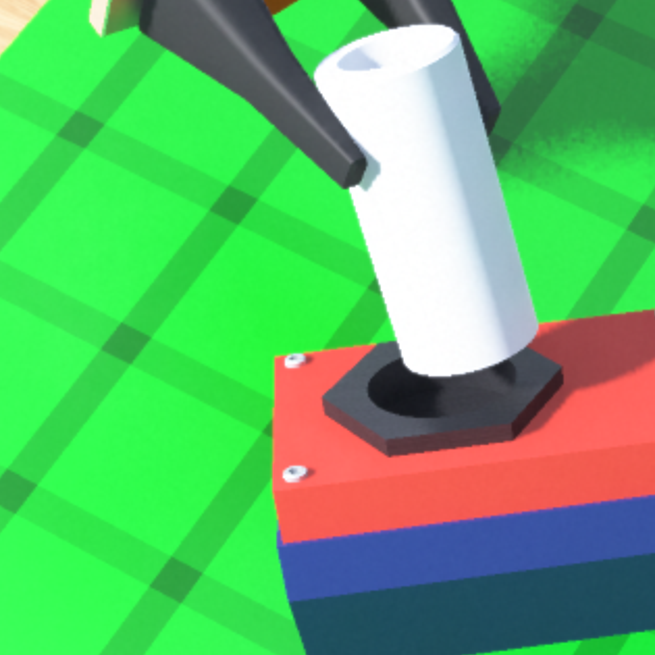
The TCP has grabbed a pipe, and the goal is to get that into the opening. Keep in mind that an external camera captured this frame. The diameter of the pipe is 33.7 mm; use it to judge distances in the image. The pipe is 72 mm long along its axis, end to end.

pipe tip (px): (471, 341)
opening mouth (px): (442, 381)
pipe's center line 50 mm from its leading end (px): (413, 146)
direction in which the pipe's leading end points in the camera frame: [0.22, 0.80, 0.55]
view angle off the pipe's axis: 66°
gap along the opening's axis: 10.7 mm
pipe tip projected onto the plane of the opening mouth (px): (476, 380)
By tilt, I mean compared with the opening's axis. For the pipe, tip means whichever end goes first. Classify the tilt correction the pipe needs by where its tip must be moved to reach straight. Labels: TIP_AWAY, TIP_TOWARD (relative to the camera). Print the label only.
TIP_AWAY
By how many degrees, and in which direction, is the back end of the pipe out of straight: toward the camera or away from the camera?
2°, away from the camera
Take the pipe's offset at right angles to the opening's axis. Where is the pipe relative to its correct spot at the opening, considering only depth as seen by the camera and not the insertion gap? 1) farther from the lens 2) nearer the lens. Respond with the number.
2
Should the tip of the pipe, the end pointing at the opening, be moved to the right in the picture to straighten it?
No
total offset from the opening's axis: 8.5 mm
